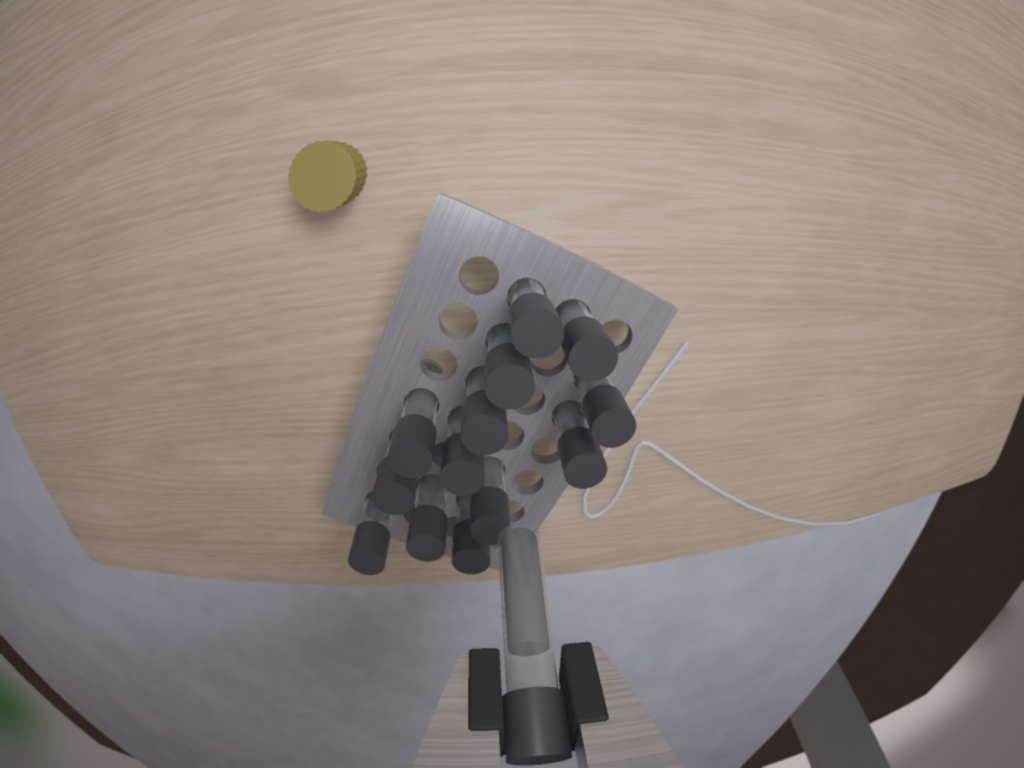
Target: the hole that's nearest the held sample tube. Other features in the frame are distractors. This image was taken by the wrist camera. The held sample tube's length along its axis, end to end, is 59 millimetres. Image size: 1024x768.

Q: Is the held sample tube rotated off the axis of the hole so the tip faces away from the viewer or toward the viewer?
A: Toward

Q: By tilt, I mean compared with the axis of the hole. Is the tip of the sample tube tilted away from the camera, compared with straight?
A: No

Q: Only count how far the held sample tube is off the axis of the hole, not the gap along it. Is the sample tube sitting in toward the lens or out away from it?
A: in

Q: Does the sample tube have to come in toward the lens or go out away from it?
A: out

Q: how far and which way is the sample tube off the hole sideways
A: 1 mm right

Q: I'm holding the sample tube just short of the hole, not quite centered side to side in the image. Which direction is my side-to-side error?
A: Rightward.

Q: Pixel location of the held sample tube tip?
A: [518, 534]

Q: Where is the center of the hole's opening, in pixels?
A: [507, 436]

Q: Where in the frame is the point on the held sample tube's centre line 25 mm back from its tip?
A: [526, 619]

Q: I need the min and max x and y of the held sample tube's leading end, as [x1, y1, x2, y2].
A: [499, 523, 537, 545]

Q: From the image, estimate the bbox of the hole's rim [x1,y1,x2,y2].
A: [489, 421, 524, 450]

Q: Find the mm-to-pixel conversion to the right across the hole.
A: 2.8

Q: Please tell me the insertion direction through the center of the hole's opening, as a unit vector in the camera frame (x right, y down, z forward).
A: [-0.06, -0.45, 0.89]

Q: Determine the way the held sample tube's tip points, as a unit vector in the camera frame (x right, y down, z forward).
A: [-0.06, -0.59, 0.80]

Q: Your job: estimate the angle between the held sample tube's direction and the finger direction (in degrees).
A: 16 deg

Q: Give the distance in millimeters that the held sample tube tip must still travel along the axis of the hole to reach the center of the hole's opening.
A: 54 mm

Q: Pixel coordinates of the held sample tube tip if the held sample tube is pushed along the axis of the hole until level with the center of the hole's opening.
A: [508, 426]
